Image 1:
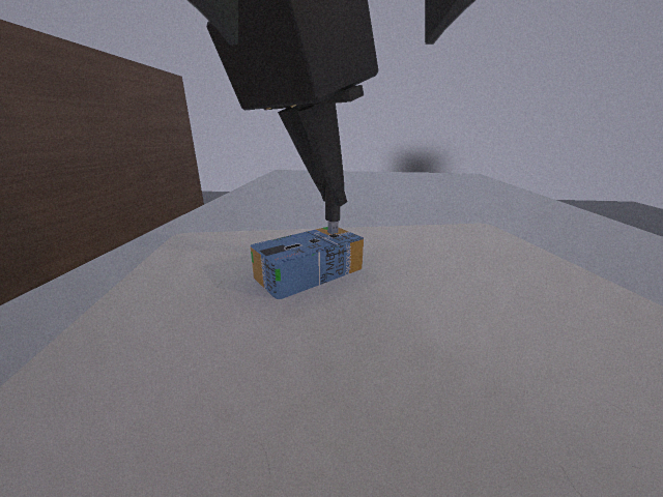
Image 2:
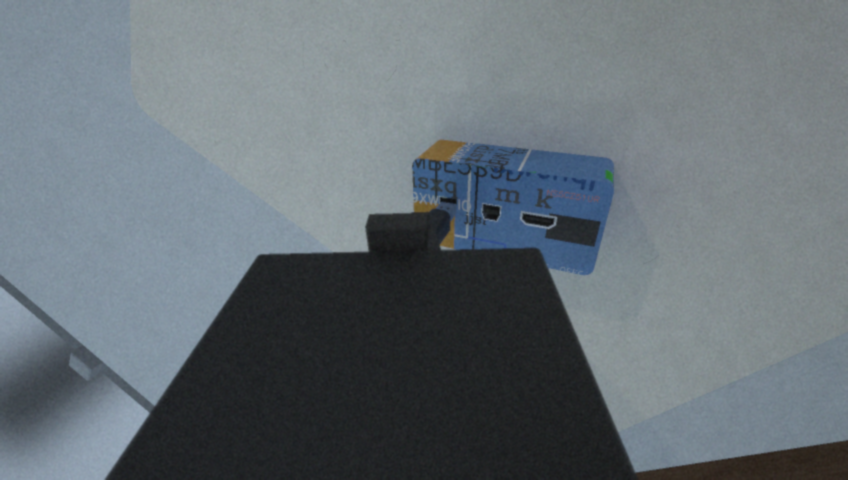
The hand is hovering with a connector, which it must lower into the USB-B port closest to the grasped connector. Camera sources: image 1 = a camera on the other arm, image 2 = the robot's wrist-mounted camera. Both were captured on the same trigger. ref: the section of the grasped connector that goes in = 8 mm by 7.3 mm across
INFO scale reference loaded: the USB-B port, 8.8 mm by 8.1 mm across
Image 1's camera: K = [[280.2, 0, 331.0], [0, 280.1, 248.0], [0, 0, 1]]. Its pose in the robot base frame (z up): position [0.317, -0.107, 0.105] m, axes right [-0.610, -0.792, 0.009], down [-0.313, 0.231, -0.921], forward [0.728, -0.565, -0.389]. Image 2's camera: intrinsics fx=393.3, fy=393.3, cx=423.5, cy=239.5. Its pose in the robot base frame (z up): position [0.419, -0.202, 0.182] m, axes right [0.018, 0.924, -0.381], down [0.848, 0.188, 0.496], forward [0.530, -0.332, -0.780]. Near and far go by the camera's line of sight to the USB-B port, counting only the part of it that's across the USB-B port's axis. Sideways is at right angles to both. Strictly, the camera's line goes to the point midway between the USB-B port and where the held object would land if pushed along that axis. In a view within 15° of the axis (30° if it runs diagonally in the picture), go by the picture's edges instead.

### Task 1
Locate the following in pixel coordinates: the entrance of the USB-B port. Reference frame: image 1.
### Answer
(334, 235)
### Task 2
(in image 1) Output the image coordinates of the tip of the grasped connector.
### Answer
(332, 232)
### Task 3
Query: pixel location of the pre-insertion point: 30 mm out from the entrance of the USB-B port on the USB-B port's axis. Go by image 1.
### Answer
(334, 204)
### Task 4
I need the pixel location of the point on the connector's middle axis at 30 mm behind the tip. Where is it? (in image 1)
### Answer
(332, 200)
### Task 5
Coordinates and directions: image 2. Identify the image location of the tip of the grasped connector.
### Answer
(448, 209)
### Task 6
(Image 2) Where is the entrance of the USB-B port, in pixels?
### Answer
(447, 205)
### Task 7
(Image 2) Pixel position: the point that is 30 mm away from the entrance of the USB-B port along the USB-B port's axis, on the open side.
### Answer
(425, 234)
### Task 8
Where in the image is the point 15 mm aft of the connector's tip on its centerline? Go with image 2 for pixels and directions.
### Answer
(437, 223)
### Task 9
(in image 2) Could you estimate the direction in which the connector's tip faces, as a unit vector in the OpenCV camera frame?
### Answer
[0.39, -0.50, 0.77]
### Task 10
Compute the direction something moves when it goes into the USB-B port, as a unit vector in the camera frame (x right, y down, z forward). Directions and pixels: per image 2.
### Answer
[0.38, -0.50, 0.78]
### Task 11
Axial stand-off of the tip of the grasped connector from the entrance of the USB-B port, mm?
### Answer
4 mm
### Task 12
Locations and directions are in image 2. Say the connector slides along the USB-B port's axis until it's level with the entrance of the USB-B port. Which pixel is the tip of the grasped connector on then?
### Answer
(451, 206)
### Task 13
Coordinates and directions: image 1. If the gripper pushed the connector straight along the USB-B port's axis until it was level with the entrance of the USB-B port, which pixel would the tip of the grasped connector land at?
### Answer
(332, 236)
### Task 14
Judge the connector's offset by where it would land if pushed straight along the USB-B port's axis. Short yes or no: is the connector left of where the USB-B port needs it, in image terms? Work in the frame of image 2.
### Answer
No
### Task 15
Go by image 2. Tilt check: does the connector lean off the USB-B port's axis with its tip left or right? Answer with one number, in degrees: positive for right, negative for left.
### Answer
+0.3
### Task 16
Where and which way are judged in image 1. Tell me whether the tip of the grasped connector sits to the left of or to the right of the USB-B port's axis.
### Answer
Left
